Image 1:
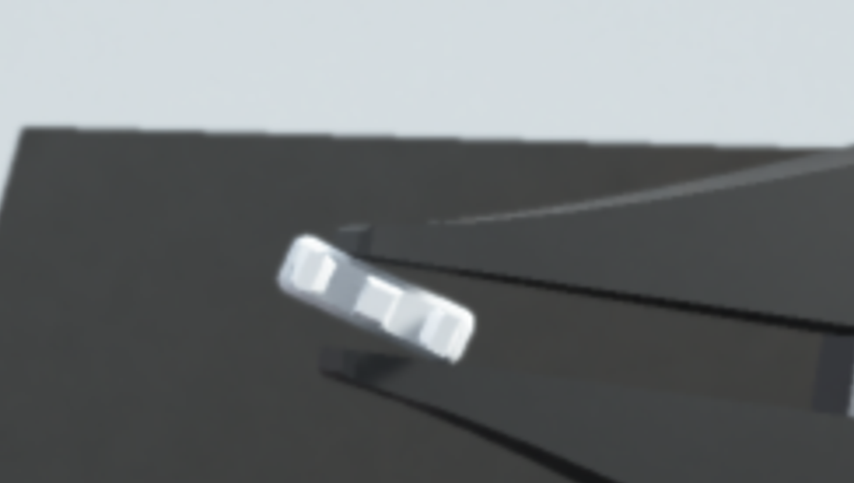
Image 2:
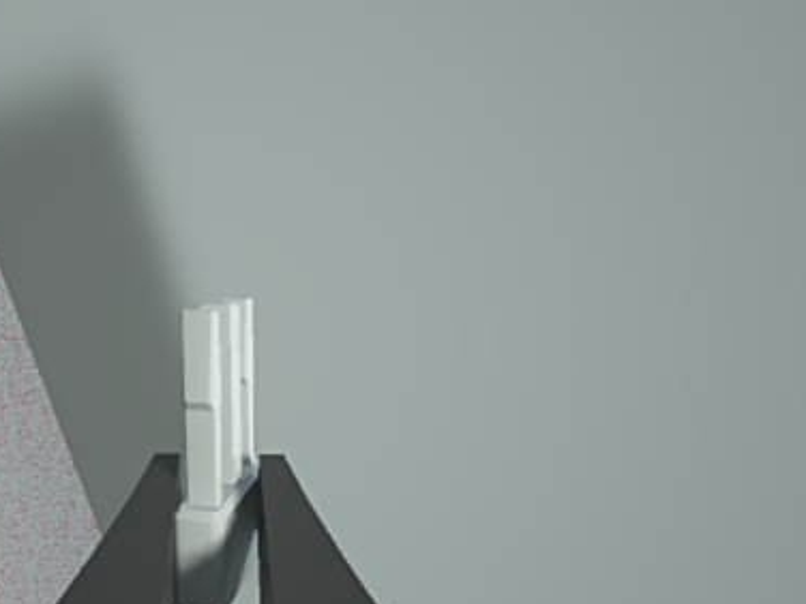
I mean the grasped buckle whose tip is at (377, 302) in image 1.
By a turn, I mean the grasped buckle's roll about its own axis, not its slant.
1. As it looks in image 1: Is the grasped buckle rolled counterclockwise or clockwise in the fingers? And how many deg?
17° clockwise
